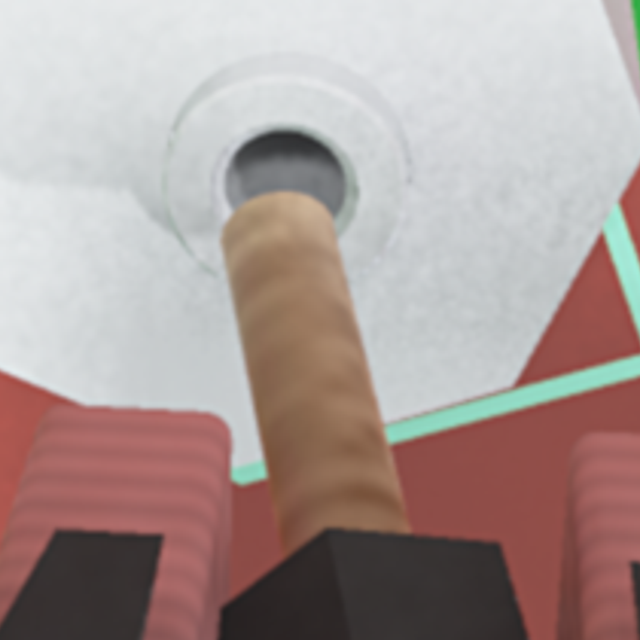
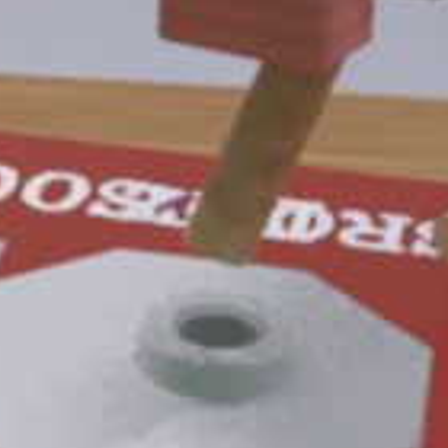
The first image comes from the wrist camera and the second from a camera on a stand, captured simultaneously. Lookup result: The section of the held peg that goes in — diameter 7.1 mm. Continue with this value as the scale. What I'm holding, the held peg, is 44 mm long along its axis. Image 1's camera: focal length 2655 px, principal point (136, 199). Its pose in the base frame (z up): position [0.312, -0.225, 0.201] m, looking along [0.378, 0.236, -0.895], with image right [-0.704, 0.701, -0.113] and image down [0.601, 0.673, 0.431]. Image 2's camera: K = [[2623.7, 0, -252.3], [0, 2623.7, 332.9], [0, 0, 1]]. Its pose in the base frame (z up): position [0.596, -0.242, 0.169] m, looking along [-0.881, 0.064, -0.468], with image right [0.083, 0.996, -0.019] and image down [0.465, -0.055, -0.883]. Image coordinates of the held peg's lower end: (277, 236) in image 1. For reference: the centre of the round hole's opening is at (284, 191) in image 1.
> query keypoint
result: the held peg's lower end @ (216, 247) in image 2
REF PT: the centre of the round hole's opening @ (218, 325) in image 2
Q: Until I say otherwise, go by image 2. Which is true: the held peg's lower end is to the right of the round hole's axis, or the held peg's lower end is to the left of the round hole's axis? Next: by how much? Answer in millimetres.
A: Left, 0.8 mm
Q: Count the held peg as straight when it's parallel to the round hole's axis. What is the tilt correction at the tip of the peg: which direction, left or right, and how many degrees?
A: Right, 19°
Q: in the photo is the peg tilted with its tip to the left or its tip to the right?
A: left
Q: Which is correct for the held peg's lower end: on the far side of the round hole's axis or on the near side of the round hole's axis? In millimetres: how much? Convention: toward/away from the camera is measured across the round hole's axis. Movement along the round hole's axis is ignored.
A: Far side, 0.5 mm
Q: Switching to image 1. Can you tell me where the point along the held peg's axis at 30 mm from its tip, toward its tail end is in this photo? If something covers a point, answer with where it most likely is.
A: (361, 609)
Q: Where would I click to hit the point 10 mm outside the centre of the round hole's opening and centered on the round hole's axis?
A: (273, 261)
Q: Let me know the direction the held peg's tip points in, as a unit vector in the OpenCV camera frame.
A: [-0.11, -0.65, 0.75]
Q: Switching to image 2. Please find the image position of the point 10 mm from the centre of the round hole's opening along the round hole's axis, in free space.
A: (224, 235)
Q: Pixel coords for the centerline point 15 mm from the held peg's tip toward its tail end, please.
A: (278, 114)
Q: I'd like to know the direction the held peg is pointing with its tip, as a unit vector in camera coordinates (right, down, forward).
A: [-0.32, 0.84, 0.44]
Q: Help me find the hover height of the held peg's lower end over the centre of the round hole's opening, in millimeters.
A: 8.4 mm
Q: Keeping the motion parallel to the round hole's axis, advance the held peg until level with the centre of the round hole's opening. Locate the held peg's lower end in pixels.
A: (210, 322)
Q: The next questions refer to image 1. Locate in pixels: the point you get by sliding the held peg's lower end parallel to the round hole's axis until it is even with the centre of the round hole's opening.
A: (285, 178)
